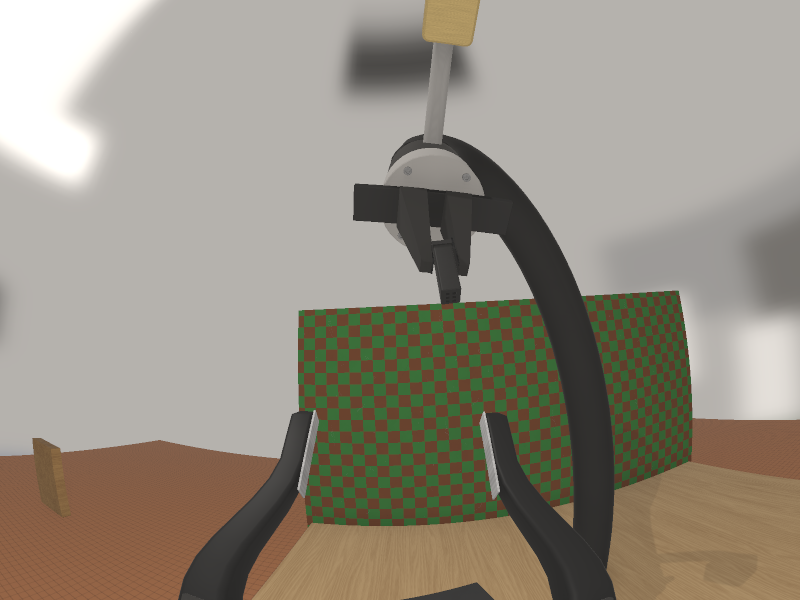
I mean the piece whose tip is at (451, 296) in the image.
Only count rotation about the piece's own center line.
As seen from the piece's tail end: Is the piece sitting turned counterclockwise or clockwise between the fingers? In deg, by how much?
10 deg clockwise
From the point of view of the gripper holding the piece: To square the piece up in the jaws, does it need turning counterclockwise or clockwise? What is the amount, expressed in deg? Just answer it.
10 deg counterclockwise
